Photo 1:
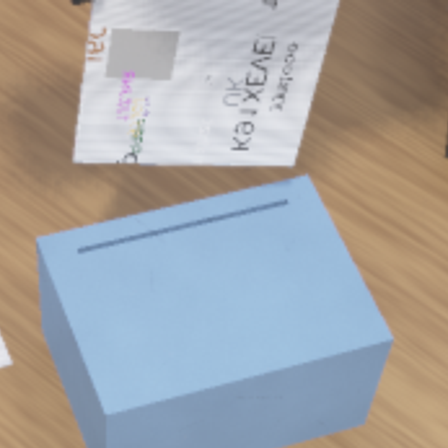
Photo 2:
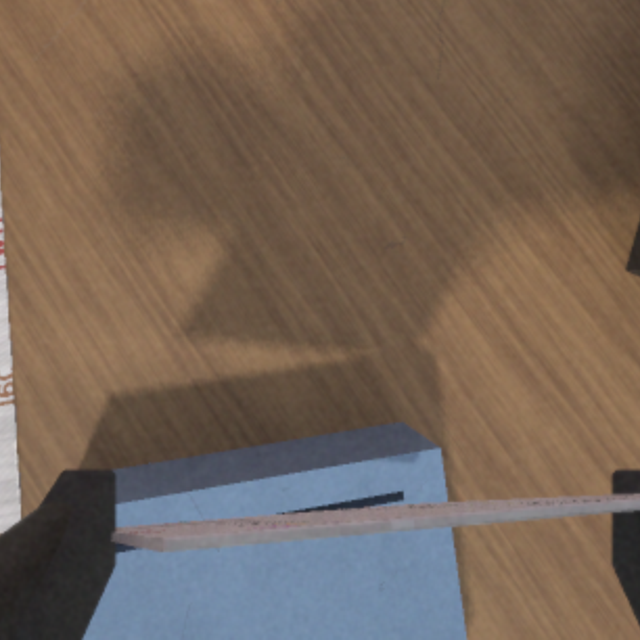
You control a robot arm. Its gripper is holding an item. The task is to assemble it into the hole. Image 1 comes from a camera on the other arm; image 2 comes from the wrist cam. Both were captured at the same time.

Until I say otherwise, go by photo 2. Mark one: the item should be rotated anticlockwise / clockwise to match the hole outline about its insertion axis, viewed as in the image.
anticlockwise

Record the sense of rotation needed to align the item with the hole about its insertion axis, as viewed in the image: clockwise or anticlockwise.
anticlockwise

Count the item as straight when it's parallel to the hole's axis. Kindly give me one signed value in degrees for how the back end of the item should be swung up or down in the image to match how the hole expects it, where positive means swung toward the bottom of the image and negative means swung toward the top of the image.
+12°

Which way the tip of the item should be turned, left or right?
It should be turned to the right.

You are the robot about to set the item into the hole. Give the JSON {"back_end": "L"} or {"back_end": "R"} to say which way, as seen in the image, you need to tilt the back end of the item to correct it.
{"back_end": "L"}

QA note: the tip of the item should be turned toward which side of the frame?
Right

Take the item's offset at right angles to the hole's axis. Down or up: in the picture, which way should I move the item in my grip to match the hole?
down

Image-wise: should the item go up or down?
Down

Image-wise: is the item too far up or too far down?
Too far up
